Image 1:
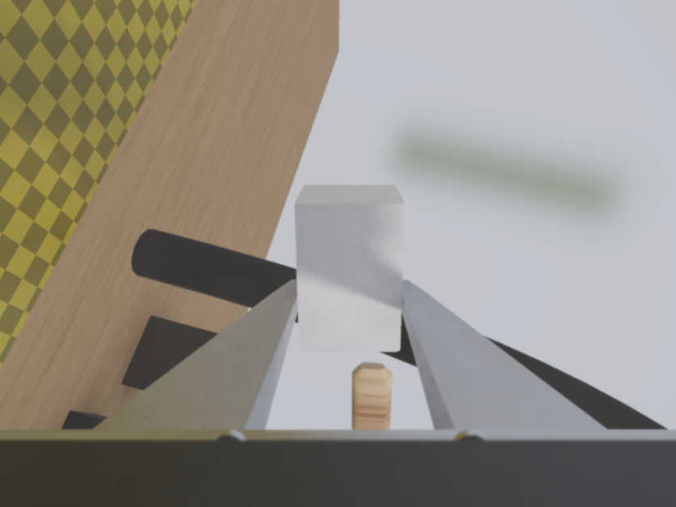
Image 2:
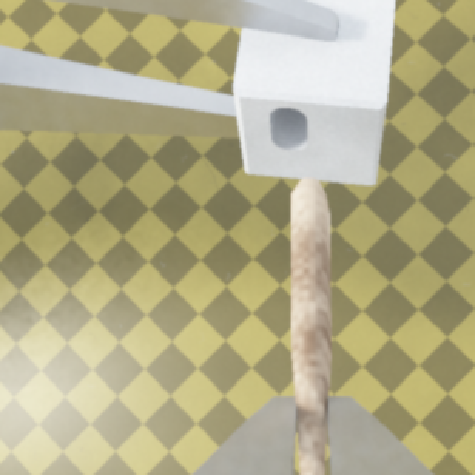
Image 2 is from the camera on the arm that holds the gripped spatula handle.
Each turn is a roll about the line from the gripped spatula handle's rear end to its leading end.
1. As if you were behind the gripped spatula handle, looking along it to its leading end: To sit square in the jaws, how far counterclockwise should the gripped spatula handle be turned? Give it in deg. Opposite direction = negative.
-6
